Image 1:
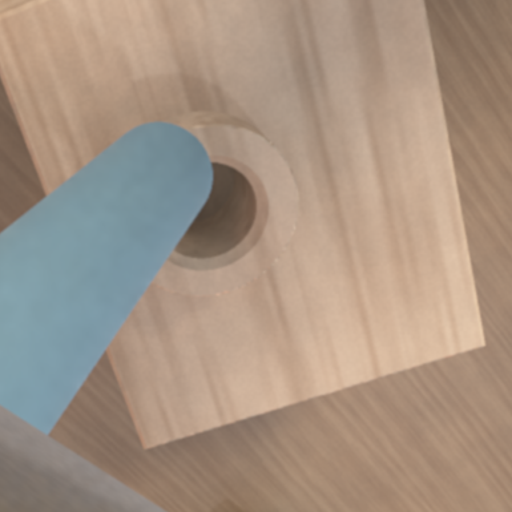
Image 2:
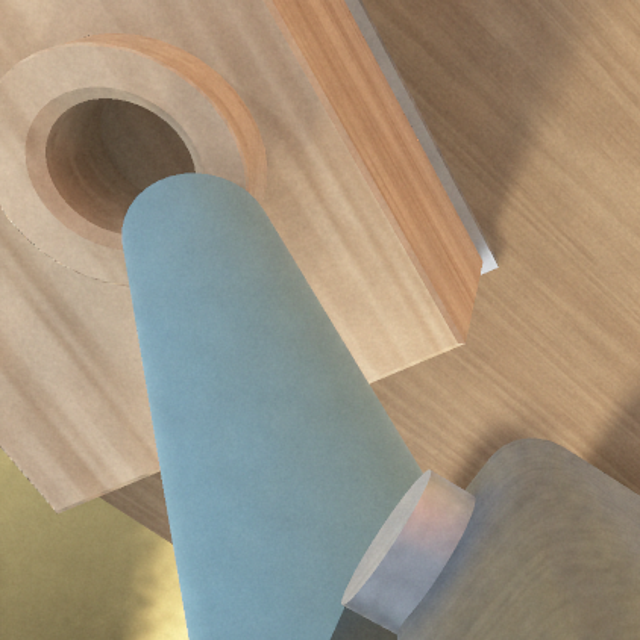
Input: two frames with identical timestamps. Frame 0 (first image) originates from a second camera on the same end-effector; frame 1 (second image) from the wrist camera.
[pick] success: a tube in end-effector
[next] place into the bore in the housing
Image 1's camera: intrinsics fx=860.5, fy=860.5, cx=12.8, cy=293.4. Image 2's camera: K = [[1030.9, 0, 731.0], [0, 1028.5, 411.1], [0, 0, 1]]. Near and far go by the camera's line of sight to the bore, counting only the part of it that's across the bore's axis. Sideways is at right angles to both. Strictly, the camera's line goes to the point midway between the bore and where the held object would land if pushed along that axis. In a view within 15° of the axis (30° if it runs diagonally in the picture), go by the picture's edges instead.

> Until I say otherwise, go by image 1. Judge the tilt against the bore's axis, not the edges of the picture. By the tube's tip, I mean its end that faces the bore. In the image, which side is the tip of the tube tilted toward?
Right

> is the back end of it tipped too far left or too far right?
left

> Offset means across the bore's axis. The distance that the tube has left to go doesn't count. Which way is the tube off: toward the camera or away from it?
Toward the camera, 14.5 mm.

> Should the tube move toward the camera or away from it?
away

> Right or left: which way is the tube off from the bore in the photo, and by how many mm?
Left, 4.9 mm

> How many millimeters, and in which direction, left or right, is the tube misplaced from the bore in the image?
4.9 mm, left

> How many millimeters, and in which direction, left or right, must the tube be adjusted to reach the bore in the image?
4.9 mm, right

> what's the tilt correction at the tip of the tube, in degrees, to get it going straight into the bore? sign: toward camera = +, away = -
+12°
